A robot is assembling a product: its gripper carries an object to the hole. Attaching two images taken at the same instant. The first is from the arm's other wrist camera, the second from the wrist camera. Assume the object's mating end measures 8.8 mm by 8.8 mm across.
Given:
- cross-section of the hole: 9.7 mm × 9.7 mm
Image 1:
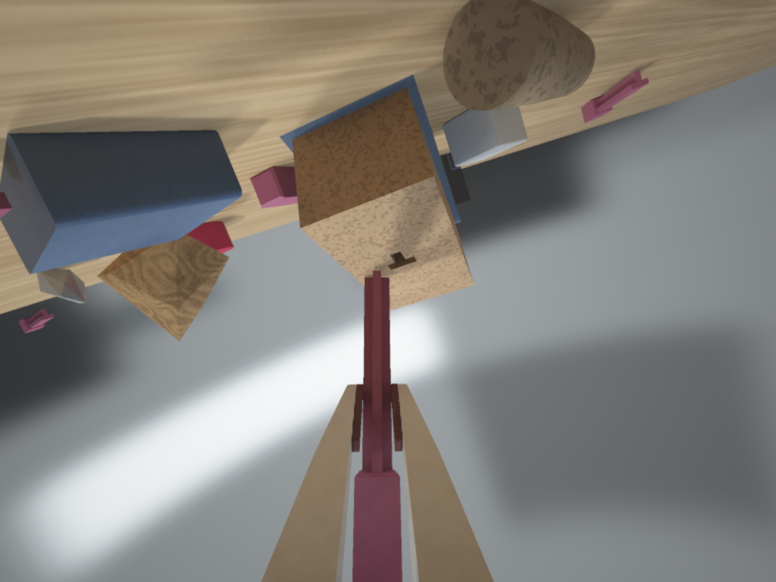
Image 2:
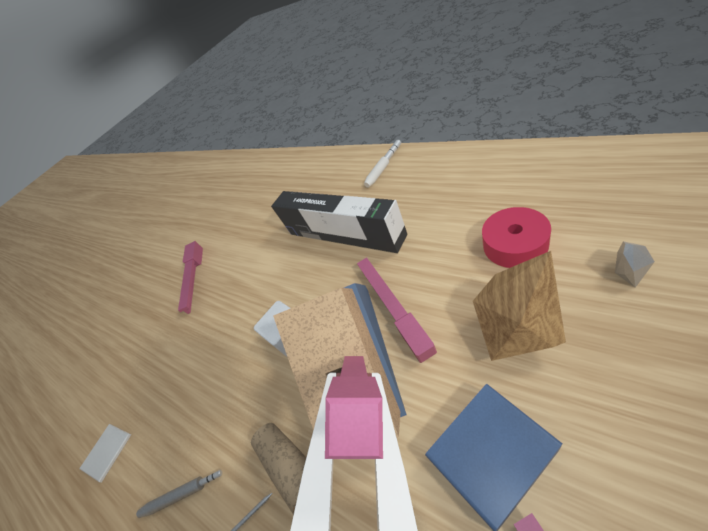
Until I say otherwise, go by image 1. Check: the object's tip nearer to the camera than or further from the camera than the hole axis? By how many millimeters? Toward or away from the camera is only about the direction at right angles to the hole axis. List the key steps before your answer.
Image 1: leading end at [376, 275], hole at [399, 259]
Image 2: leading end at [353, 365], hole at [338, 379]
Let g be the gap along the axis, d the offset away from image 1's camera, and s the offset to the right in image 1
s ≈ -8.7 mm
In image 1 it looks 3.7 mm out along the axis: 0.87 g + 0.49 d + 0.02 s = 3.7
In image 2 it looks -9.6 mm out along the axis: 0.31 g - 0.65 d + 0.69 s = -9.6
Solving: g = 1.1 mm, d = 6.0 mm
Final answer: further, 6.0 mm
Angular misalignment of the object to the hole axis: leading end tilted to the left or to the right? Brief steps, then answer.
Leading end at [376, 275]
50 mm back along its center line: [377, 429]
If it were straight, that would be at [404, 426]
The difference has a component of 28.4 px to the left
At about 3.41 px/mm, that's 28.4 / 3.41 = 8.3 mm
Its tail end leans asin(8.3 / 50) = 10° that way, so its leading end points to the right
Final answer: right
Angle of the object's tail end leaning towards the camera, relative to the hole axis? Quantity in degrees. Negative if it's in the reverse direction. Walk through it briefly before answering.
If it were straight, the object would be seen about 63° from end-on
It's seen about 66° from end-on
Its tail end leans 66 - 63 = 3° further from the camera, so its leading end points nearer to the camera
Final answer: -3
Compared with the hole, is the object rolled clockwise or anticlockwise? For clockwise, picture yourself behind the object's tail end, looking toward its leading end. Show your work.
Across its leading end, its midline runs from [364, 275] to [389, 275]
Matched to the hole, that would run from [365, 277] to [388, 273]
So it's rolled about 21° clockwise
Final answer: clockwise
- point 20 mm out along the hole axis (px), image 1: [411, 314]
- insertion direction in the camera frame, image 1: [-0.17, -0.89, 0.42]
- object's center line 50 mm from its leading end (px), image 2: [353, 389]
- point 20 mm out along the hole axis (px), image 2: [328, 391]
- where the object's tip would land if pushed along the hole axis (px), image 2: [354, 365]
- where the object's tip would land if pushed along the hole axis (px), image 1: [376, 273]
